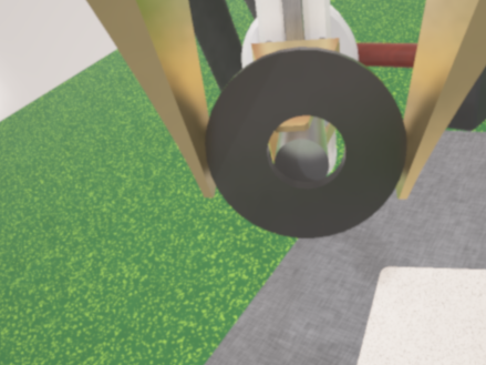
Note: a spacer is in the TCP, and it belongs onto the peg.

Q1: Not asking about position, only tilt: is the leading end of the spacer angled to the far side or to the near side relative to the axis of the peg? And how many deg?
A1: 1 deg to the near side
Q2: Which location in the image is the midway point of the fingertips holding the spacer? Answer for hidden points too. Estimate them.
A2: (306, 185)
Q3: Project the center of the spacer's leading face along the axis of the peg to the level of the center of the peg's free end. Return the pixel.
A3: (306, 137)
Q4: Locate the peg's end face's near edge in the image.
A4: (302, 139)
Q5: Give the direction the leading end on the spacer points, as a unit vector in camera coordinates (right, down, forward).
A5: [-0.02, -0.46, 0.89]
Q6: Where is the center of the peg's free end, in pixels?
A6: (301, 165)
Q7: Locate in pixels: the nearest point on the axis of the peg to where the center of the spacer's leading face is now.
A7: (301, 176)
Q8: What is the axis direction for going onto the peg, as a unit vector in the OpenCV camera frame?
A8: [-0.02, -0.45, 0.89]
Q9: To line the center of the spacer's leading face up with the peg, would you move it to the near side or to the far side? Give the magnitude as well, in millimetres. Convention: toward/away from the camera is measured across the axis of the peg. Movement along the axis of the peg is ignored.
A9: 8.1 mm to the far side
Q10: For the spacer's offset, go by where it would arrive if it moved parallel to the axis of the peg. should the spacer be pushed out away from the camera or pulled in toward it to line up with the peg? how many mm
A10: pushed out away from the camera, 8.1 mm
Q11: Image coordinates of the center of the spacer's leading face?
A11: (306, 147)
